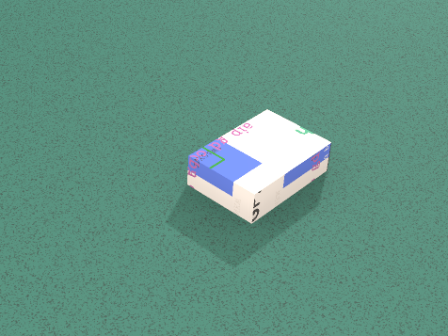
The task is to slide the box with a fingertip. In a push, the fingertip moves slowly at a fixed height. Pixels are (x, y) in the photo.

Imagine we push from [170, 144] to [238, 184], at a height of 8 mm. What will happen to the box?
It slides, and turns counterclockwise by about 35° (seen from above).
